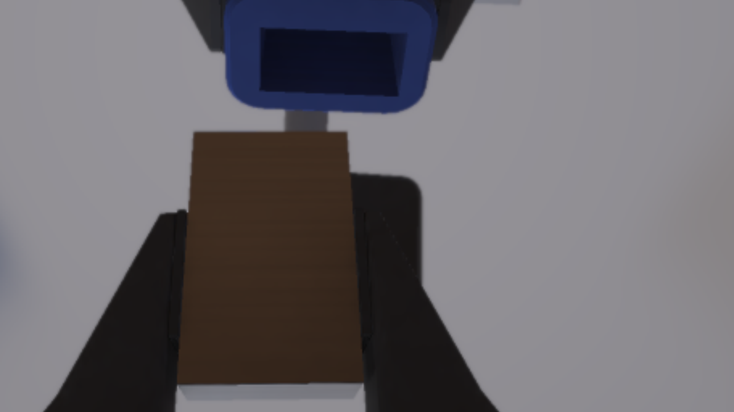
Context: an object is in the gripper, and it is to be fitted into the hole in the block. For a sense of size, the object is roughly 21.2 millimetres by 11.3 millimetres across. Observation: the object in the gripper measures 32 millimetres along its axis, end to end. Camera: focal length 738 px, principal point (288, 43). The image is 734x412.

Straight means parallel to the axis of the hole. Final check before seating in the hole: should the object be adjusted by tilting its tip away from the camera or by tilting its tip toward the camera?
It should be adjusted by tilting its tip 19° away from the camera.
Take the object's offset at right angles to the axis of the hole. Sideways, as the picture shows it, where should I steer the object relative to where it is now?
Further right
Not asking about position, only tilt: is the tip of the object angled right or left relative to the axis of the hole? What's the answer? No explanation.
Left
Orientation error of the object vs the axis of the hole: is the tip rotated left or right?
Left
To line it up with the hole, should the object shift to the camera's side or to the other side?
the camera's side
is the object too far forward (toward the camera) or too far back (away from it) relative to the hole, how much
too far back, 3.5 mm
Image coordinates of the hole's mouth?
(331, 63)
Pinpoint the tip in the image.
(270, 148)
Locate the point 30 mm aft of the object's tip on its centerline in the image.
(270, 373)
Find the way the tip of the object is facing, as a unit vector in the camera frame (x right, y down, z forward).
[-0.01, -0.83, 0.56]
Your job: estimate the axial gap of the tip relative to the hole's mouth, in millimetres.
15.8 mm
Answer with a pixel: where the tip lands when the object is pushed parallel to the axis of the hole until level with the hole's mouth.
(275, 79)
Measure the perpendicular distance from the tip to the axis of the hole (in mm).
9.5 mm
